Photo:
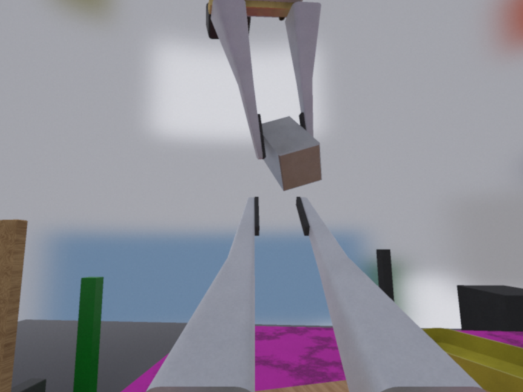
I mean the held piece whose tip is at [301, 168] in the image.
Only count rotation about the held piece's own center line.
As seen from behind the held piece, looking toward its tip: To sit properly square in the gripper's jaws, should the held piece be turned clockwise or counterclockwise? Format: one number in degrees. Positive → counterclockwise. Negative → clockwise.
13
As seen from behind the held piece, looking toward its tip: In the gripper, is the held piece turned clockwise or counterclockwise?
Clockwise
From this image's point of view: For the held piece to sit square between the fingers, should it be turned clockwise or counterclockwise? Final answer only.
Clockwise
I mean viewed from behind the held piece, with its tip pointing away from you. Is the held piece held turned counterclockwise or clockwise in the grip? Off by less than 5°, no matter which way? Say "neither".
Clockwise
